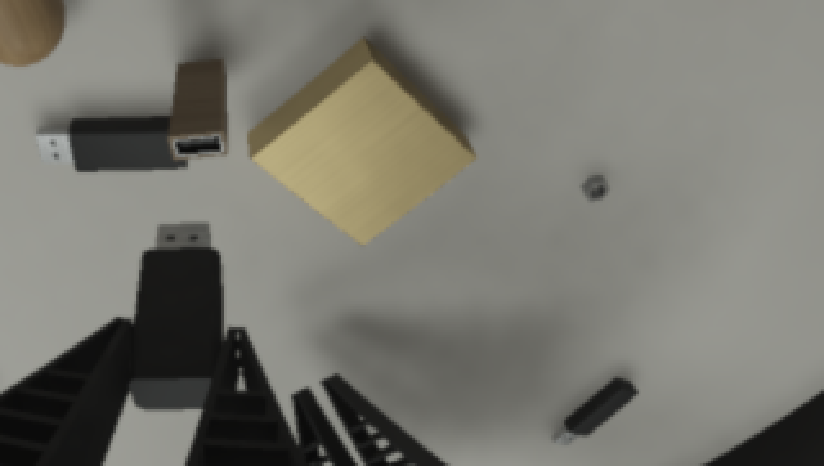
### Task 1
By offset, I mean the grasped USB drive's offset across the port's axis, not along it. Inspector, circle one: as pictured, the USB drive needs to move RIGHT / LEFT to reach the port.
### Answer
Right
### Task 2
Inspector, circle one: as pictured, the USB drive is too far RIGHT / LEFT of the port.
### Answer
Left
